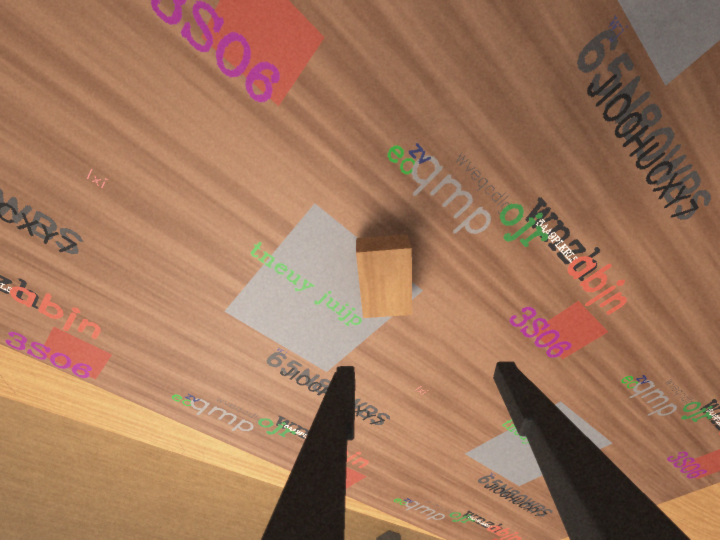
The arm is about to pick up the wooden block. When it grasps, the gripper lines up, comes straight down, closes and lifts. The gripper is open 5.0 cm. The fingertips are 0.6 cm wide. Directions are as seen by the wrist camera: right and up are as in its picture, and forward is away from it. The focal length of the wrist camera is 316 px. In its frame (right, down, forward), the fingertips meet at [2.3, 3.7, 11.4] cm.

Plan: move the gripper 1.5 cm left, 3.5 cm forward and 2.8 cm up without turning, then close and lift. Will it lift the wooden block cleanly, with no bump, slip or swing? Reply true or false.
true
